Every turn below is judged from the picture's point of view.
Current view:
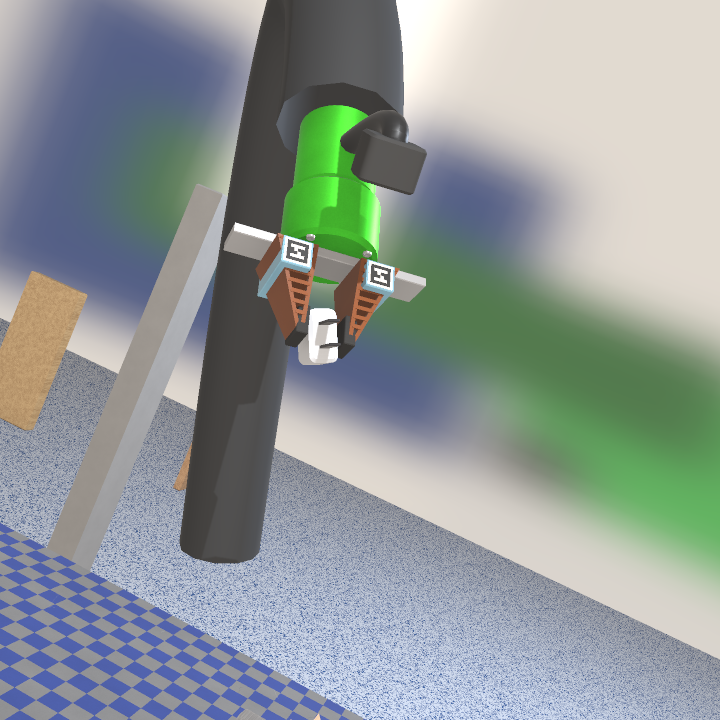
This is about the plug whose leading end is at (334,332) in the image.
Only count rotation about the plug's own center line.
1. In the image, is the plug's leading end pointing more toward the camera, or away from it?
Toward

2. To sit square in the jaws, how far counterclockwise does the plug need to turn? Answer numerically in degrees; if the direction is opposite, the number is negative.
-14

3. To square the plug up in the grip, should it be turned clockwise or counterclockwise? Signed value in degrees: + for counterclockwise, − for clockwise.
-14
